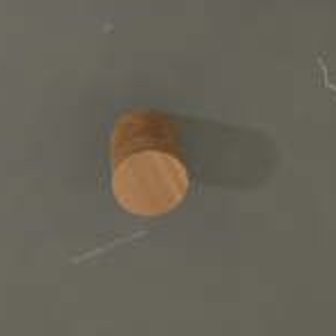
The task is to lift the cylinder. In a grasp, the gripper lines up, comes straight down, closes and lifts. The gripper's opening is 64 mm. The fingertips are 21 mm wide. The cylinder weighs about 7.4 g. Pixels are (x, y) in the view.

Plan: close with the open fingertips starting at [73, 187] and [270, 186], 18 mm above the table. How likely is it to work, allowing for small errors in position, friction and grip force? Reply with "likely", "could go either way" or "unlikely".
likely
